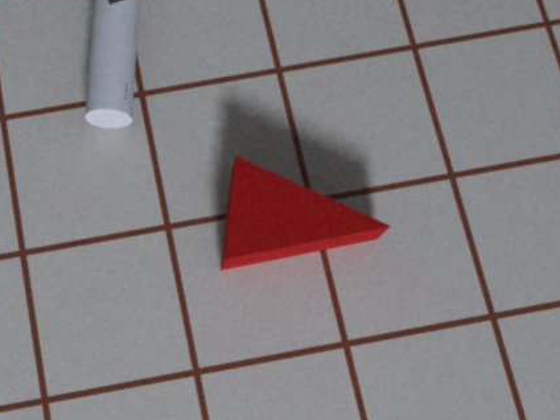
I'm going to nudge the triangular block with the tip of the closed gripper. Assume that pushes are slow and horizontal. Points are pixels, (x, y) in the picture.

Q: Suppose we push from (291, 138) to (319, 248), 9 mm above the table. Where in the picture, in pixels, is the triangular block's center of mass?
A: (279, 220)

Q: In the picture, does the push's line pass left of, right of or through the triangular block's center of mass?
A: Right of it

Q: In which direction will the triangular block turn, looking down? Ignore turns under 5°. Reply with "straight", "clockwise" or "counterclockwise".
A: clockwise
